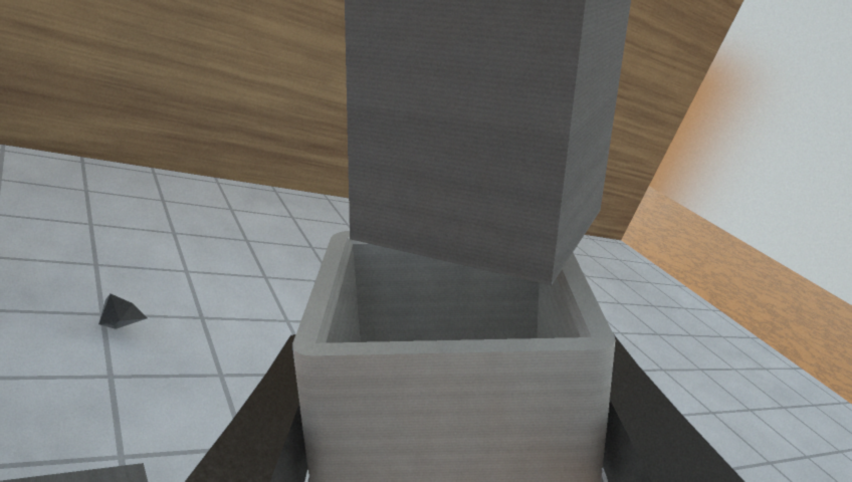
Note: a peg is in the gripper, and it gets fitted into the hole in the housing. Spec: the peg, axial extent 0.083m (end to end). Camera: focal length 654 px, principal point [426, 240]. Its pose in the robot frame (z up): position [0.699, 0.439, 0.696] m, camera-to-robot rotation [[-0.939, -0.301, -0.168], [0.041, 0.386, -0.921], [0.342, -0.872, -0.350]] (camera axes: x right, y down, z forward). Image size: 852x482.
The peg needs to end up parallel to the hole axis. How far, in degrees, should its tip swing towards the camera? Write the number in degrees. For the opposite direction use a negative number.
1

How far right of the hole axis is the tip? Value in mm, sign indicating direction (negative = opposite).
5.3

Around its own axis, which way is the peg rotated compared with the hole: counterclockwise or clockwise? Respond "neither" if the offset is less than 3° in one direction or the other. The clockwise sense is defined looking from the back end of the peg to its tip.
clockwise

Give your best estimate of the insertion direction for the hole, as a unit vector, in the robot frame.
[-0.37, 0.00, -0.93]

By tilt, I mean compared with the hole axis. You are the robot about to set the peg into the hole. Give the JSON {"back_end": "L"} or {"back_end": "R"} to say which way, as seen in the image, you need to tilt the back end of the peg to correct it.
{"back_end": "L"}

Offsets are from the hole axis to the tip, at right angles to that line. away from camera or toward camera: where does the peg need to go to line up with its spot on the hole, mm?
toward camera, 4.1 mm

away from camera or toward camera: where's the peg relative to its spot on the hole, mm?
away from camera, 4.1 mm

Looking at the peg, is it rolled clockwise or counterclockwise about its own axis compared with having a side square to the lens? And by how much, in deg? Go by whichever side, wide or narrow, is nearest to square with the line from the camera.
19° clockwise

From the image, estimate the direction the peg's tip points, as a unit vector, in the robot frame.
[-0.32, -0.03, -0.95]

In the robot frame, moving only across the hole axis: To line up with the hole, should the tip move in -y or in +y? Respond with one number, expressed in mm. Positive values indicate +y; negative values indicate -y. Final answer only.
3.6
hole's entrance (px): [449, 278]
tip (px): [483, 223]
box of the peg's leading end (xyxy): [349, 180, 600, 285]
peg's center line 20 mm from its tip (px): [492, 94]
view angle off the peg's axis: 68°
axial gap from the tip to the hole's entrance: 7.5 mm
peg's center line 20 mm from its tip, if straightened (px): [484, 93]
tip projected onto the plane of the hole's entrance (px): [482, 267]
